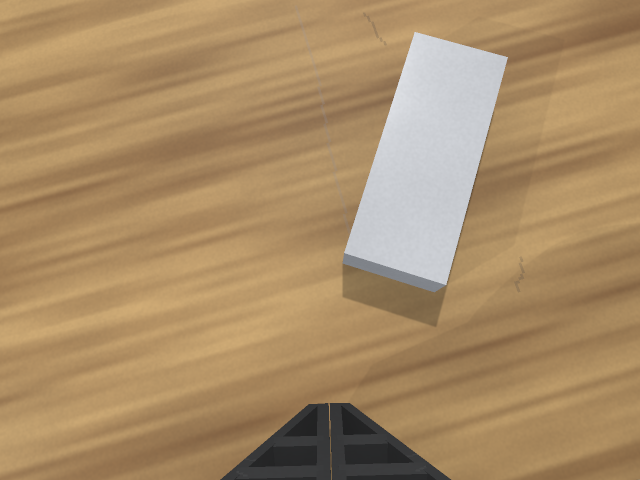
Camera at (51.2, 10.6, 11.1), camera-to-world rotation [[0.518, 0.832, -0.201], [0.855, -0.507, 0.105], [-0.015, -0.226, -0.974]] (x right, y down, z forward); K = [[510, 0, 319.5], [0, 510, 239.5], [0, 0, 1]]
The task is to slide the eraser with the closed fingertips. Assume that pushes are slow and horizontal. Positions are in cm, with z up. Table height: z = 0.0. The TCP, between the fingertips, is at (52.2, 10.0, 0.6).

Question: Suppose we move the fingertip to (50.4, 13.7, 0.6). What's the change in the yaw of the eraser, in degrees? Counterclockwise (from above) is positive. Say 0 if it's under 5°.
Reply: 12
